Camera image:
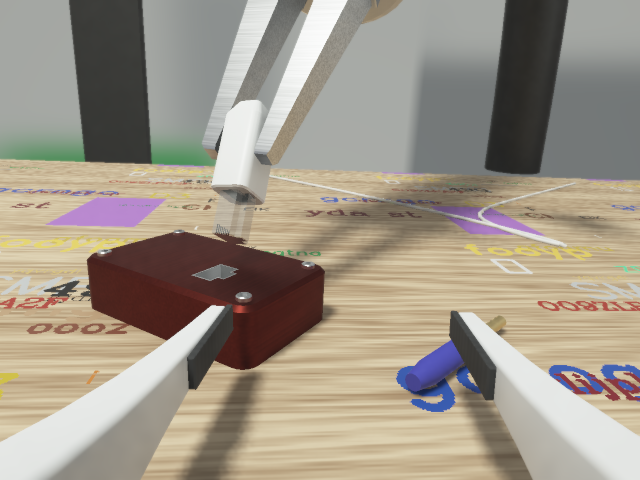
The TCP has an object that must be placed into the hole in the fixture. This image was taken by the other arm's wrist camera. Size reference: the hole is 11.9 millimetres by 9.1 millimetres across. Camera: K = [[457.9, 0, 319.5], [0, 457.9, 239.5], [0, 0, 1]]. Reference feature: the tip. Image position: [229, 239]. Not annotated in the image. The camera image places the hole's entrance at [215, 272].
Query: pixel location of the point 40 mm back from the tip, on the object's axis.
[251, 129]

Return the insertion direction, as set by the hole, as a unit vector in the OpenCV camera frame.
[-0.05, 0.96, 0.29]

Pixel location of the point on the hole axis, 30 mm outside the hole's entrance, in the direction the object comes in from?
[213, 176]

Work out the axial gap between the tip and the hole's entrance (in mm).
8.4 mm

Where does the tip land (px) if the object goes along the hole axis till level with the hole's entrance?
[230, 263]

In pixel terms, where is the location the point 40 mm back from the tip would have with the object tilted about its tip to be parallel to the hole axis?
[228, 111]

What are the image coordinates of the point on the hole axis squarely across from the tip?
[215, 246]

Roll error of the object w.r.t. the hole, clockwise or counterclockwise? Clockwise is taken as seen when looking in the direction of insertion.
counterclockwise

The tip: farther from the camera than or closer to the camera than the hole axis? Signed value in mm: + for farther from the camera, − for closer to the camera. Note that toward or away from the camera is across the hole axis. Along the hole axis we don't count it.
7.7

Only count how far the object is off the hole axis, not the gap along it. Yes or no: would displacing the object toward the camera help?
Yes

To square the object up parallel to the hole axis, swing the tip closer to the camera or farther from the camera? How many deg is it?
farther, 30.9°

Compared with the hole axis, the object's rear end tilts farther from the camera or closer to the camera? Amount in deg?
farther, 30.9°

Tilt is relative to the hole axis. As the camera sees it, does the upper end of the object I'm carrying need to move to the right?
No

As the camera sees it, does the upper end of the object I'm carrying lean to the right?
Yes

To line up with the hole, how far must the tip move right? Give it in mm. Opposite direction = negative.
-4.6

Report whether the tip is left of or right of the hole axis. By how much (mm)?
right, 4.6 mm
